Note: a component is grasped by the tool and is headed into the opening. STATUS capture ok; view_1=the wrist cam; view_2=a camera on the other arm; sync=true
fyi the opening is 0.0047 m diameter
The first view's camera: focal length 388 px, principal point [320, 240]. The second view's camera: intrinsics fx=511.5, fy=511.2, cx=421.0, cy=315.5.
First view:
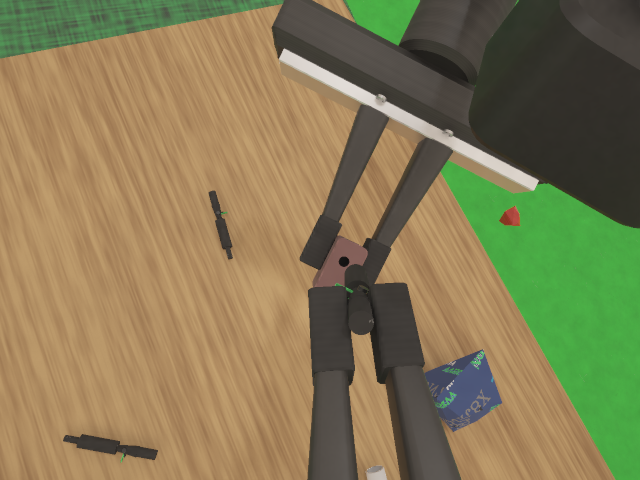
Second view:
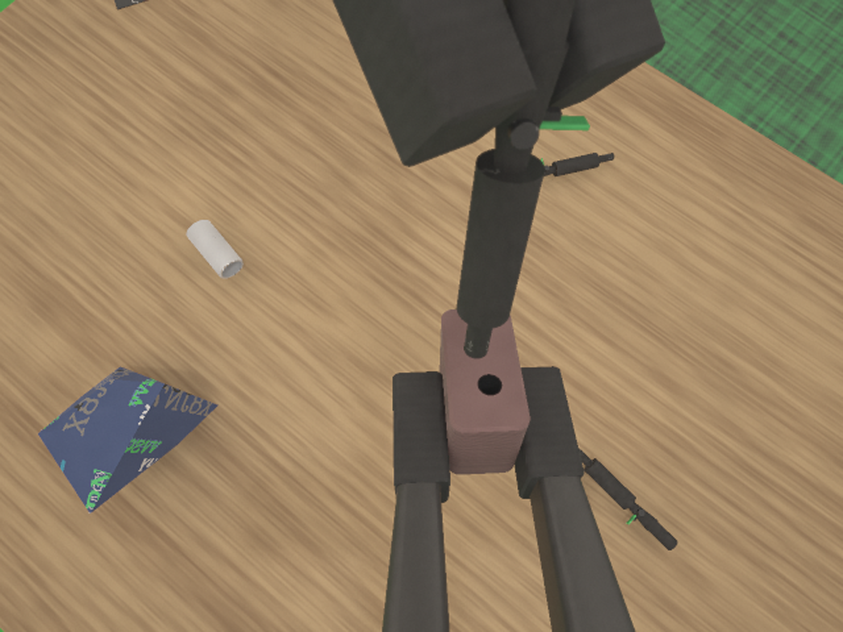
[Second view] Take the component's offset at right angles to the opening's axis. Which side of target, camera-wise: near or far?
Near.
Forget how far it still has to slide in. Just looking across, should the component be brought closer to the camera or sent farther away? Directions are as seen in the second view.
farther away
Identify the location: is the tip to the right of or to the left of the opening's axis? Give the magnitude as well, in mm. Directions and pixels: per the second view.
Left, 3 mm
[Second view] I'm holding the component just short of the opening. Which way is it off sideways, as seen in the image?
Left.
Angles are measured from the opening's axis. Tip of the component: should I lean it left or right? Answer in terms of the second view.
Right.
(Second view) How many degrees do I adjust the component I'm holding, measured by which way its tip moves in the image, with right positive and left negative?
2°
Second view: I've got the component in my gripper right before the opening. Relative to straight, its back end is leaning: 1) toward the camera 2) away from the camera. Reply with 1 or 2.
2
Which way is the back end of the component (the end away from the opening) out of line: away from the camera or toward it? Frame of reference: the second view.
Away from the camera
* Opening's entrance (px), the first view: [344, 261]
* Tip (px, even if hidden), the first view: [354, 269]
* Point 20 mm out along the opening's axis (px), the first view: [349, 268]
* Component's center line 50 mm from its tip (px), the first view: [359, 308]
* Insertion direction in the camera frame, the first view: [-0.04, -0.07, 1.00]
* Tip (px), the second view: [475, 349]
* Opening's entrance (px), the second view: [489, 384]
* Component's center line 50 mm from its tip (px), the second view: [536, 26]
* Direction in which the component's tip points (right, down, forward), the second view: [-0.05, 0.69, 0.72]
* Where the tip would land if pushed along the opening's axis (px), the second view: [470, 385]
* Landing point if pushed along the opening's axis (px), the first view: [351, 265]
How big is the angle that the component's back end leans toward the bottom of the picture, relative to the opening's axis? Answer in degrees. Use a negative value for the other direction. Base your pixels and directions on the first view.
+4
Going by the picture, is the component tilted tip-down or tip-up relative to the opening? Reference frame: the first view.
tip-up
